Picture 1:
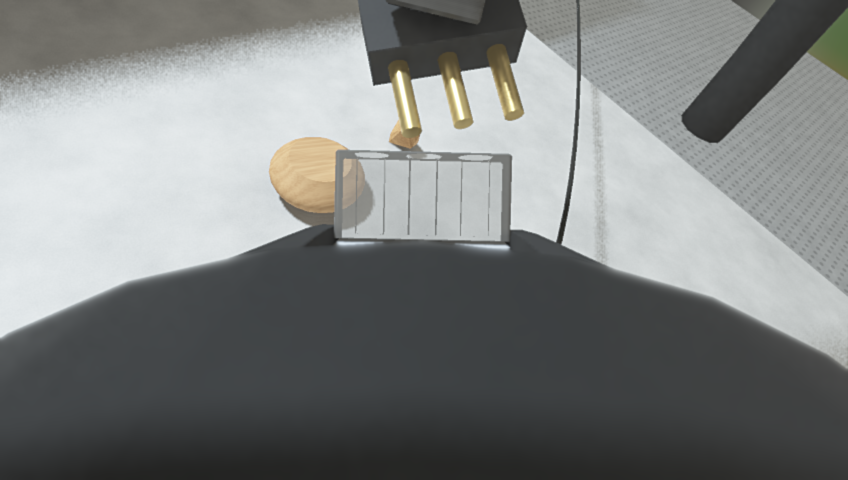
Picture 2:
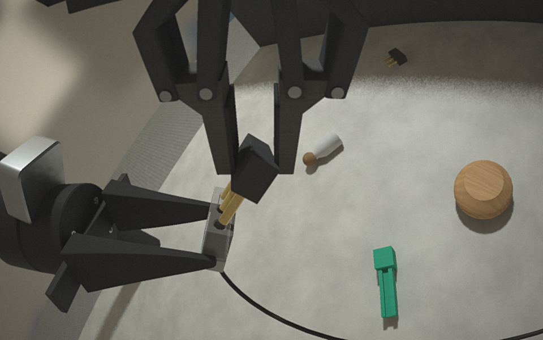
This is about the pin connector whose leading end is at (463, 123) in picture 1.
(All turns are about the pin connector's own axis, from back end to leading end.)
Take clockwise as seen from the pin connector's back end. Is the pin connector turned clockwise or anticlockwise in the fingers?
anticlockwise
